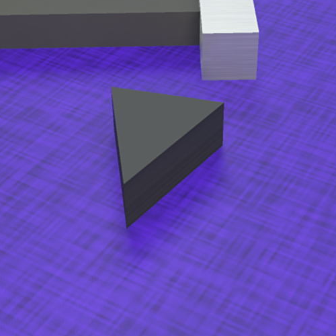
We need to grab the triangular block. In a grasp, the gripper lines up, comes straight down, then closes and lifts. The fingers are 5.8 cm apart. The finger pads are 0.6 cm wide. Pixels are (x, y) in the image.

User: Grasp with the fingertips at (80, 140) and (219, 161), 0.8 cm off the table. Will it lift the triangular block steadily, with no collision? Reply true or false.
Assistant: true
